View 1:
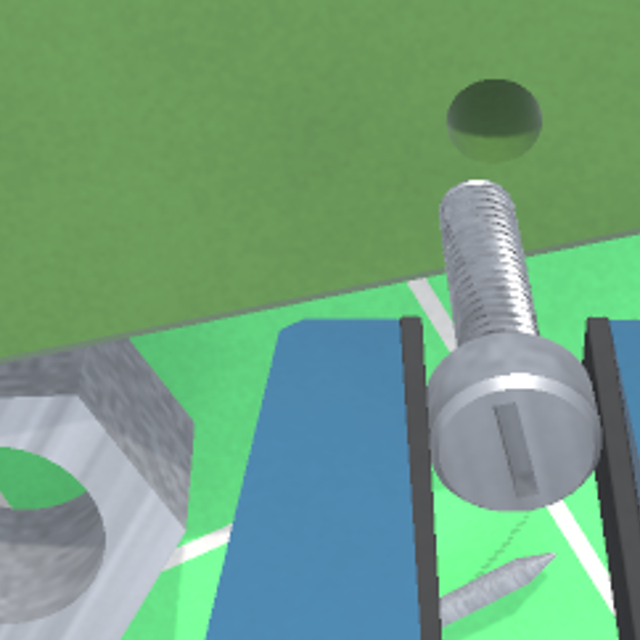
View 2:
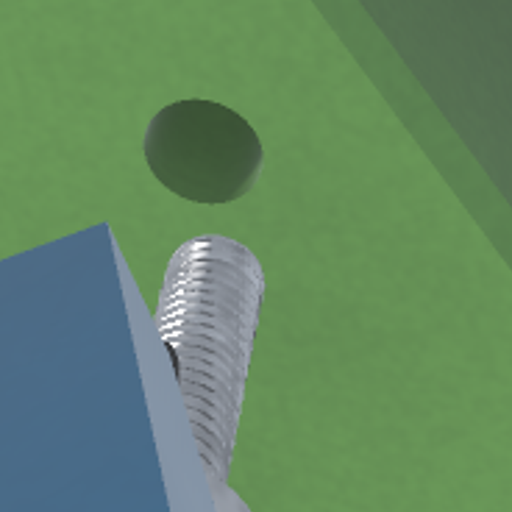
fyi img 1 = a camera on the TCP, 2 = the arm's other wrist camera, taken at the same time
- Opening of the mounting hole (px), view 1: [494, 121]
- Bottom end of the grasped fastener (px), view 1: [476, 209]
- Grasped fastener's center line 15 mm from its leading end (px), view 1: [501, 361]
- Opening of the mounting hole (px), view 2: [203, 152]
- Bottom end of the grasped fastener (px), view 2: [216, 275]
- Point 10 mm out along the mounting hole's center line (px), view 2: [163, 274]
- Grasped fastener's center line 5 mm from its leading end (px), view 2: [201, 340]
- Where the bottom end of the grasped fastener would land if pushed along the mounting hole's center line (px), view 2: [246, 173]
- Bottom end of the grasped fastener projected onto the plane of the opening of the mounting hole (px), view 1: [466, 144]
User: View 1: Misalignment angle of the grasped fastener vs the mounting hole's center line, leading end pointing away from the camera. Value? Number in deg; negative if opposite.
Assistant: -4
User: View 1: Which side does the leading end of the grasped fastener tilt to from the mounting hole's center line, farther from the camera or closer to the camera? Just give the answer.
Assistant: Closer
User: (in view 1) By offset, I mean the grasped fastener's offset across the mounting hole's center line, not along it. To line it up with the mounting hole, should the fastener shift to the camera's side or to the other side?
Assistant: the camera's side
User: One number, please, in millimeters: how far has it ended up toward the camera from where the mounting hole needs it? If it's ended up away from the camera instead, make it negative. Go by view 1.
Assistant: -1.5 mm
